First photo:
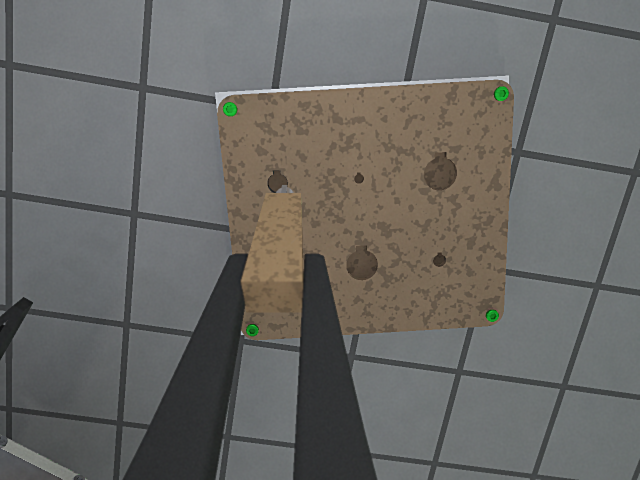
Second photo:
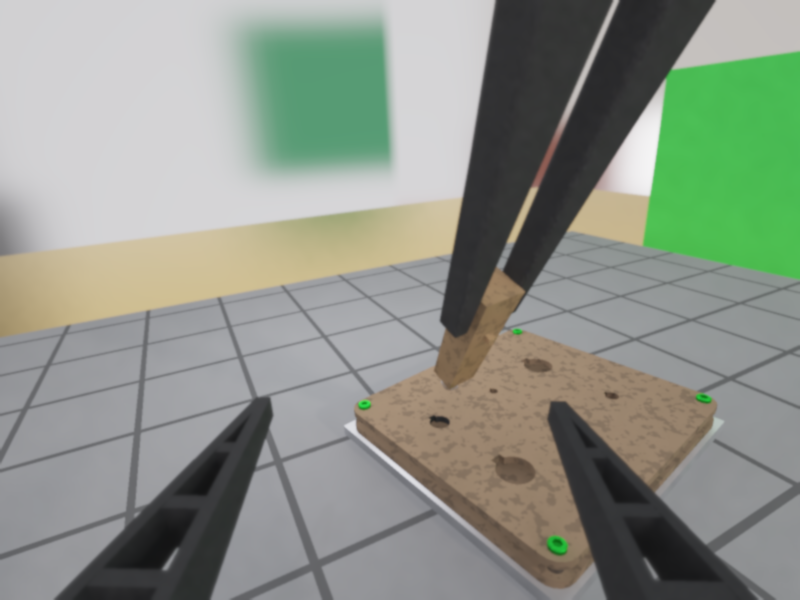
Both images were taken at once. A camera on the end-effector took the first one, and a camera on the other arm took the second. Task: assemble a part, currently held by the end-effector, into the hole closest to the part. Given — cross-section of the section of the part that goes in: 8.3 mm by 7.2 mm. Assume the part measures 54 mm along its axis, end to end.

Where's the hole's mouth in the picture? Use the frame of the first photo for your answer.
(277, 183)

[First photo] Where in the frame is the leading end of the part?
(285, 192)

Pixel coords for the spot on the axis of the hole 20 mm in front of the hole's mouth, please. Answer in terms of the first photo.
(274, 190)

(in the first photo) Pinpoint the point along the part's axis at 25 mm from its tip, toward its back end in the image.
(280, 234)

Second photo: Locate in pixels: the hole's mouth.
(439, 421)

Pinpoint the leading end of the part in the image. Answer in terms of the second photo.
(448, 385)

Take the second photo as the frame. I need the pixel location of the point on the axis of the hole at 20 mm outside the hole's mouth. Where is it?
(438, 379)

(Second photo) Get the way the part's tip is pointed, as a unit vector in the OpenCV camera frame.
[-0.19, 0.72, 0.67]

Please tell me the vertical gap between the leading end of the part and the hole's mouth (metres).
0.0164

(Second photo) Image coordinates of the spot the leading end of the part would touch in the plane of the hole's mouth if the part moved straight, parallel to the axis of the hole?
(449, 419)

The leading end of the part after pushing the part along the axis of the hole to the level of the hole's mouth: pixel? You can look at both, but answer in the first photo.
(287, 186)

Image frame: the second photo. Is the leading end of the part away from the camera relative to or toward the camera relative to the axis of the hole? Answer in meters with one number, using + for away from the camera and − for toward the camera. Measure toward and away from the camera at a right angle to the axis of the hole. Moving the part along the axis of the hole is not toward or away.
0.0017

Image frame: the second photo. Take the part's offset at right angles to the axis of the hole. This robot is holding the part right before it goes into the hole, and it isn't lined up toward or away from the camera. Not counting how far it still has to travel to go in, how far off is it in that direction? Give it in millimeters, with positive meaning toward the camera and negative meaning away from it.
-1.7 mm

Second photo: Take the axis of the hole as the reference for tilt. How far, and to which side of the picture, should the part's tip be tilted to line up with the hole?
15° to the right

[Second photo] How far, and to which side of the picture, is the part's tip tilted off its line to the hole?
15° to the left

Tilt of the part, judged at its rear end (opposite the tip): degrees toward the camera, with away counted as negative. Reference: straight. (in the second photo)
21°

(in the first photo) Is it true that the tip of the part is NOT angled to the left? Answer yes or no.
yes

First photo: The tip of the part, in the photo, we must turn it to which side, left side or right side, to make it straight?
left
